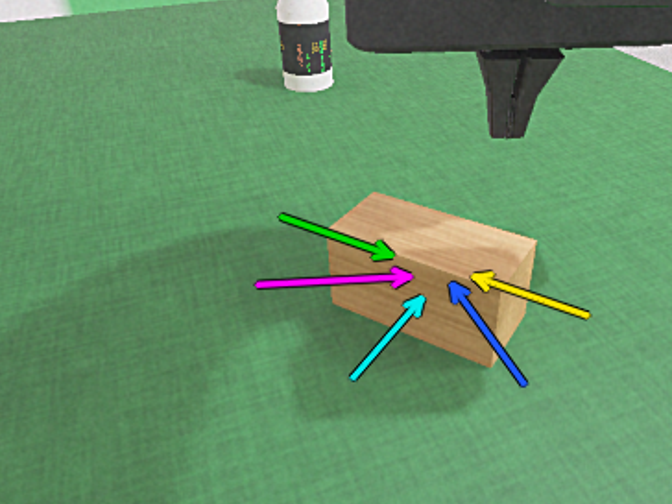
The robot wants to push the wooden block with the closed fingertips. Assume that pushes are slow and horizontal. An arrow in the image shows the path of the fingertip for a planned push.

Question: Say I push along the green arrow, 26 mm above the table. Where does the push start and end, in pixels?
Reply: From [281, 217] to [390, 255]

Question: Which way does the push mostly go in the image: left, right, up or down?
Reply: right

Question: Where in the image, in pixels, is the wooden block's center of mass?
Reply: [428, 273]

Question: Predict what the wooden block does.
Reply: It slides along with almost no turn.
